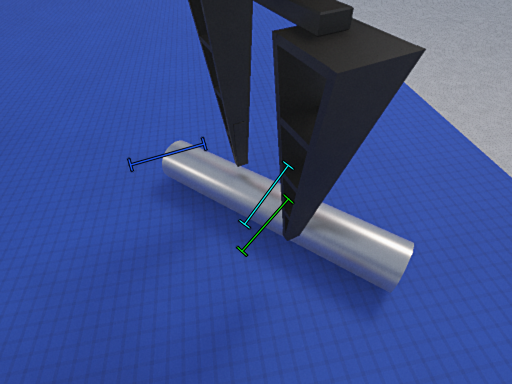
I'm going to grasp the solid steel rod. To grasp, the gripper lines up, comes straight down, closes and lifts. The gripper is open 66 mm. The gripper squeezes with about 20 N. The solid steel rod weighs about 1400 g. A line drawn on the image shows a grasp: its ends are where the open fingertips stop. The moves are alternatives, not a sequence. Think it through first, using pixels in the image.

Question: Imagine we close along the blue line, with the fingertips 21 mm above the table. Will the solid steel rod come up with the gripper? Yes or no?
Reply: Open fingertips: (130, 164) and (204, 143)
Way in: clear.
The fingers overlap it by 13 mm from their tips.
They only catch its edge, so the first finger pushes it aside.
Answer: No

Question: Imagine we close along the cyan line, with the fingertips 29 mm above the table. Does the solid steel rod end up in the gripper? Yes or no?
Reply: Open fingertips: (244, 224) and (288, 165)
Way in: clear.
The fingers overlap it by 5 mm from their tips.
They meet a corner or a slope.
That's too steep for friction to hold.
Answer: No
